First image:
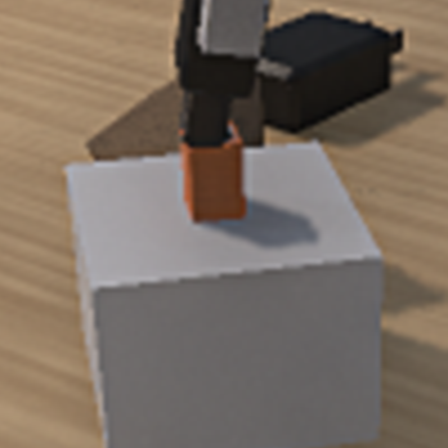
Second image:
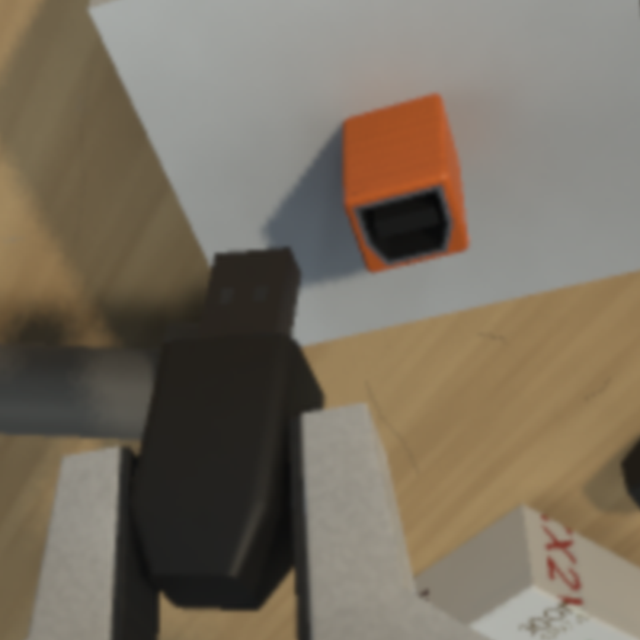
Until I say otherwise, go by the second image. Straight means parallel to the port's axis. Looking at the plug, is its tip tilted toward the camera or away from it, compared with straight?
toward
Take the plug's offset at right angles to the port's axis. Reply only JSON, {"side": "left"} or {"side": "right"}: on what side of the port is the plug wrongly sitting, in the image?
{"side": "left"}
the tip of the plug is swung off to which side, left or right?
right
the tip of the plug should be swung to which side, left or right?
left
